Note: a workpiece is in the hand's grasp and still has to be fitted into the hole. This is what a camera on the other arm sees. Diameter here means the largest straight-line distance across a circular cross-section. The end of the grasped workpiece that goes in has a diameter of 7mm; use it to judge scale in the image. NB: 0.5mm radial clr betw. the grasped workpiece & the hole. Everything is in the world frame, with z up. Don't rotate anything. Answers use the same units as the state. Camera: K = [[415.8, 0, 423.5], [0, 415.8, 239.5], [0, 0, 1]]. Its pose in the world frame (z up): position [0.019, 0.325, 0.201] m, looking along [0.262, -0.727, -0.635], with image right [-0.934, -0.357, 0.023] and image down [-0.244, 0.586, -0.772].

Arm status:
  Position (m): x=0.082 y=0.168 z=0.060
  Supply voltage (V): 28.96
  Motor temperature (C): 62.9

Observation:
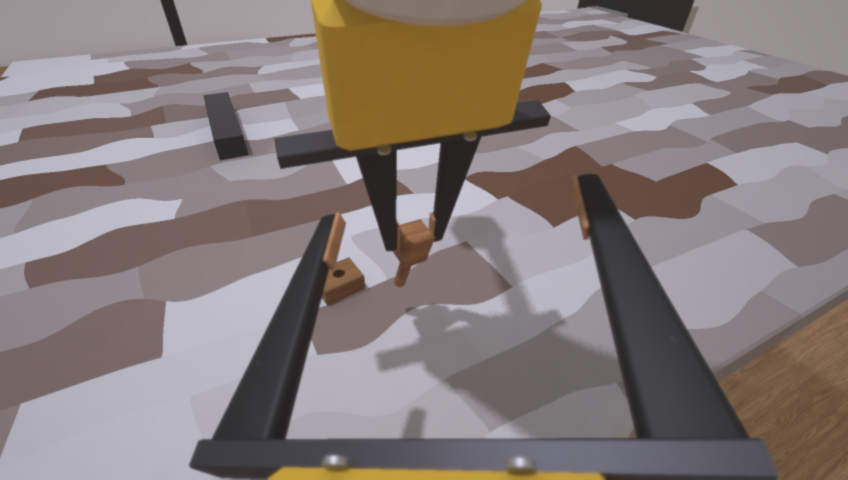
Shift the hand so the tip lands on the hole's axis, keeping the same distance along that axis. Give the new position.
x=0.126 y=0.164 z=0.060
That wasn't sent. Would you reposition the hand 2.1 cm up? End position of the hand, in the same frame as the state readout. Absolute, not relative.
x=0.082 y=0.168 z=0.081
